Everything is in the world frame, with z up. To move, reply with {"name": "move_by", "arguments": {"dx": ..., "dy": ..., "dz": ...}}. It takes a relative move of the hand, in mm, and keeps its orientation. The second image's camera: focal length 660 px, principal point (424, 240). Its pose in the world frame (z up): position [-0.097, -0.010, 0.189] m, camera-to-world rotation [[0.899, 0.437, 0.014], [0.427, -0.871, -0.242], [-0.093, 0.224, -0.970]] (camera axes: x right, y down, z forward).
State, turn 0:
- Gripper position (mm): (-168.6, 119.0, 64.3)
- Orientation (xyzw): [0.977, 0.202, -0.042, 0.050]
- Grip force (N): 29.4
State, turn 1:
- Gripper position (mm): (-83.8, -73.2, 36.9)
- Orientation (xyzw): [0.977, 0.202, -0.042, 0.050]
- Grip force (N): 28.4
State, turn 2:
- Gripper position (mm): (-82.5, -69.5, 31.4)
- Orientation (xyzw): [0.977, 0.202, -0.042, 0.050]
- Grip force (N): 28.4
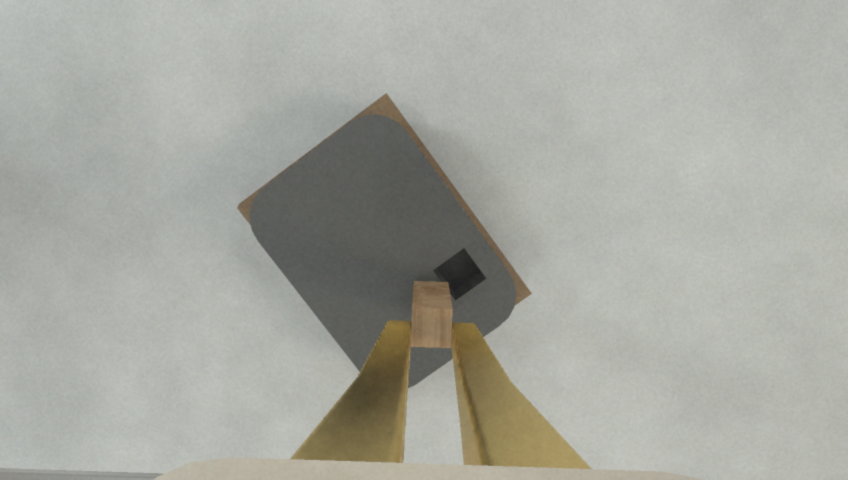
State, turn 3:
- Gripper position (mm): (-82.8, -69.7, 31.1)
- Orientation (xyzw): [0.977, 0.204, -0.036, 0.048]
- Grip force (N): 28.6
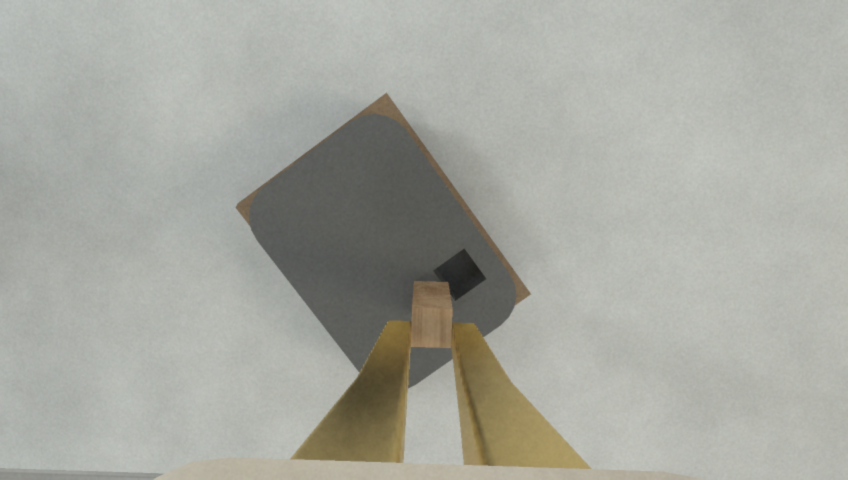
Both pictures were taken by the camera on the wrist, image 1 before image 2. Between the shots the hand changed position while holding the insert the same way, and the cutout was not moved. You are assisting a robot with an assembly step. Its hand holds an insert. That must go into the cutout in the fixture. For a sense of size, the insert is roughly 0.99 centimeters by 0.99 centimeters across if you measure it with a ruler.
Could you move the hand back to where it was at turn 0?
{"name": "move_by", "arguments": {"dx": -85.8, "dy": 188.7, "dz": 33.2}}
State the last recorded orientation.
[0.977, 0.204, -0.036, 0.048]
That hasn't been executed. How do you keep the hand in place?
{"name": "move_by", "arguments": {"dx": 0.0, "dy": 0.0, "dz": 0.0}}
